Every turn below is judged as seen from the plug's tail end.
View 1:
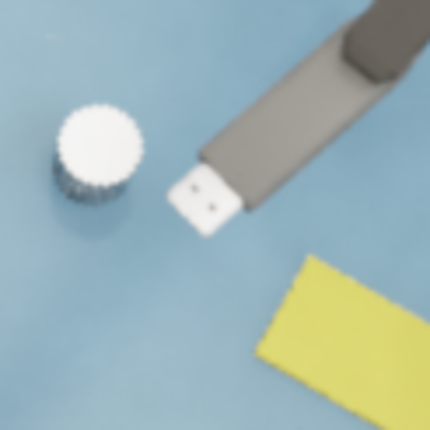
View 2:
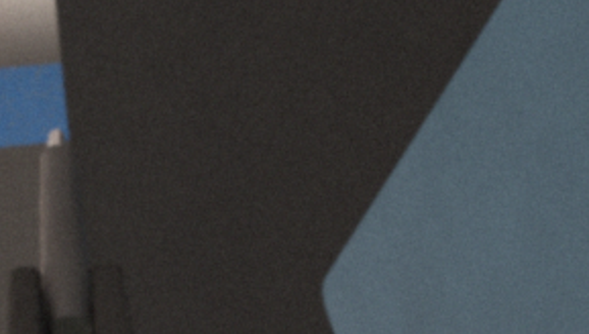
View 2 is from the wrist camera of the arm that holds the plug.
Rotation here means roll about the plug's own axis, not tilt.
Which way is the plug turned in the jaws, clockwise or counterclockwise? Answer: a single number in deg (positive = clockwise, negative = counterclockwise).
4
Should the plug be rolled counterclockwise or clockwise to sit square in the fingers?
counterclockwise
